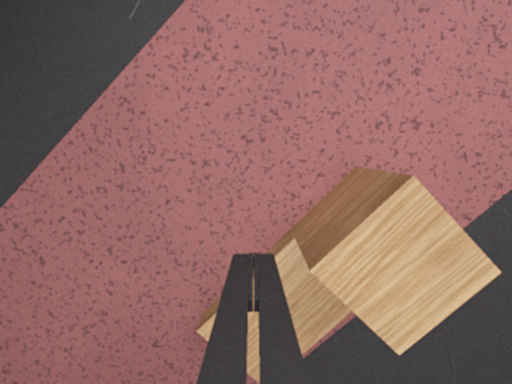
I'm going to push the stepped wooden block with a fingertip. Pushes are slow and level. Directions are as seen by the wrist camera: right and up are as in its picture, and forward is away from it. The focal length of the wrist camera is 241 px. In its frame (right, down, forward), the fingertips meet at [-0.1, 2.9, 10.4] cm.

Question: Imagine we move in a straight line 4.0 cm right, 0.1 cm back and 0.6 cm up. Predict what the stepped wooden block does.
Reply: It slides, and turns clockwise by about 10° (seen from above).

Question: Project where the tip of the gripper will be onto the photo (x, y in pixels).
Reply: [347, 244]

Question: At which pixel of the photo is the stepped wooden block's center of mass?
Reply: [340, 268]
